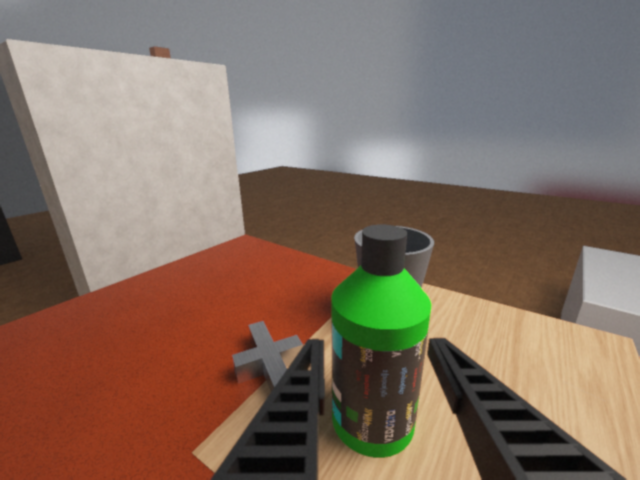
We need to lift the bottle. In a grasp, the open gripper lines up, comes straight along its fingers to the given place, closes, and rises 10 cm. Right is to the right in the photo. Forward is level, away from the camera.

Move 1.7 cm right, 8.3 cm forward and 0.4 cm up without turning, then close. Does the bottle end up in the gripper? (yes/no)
no
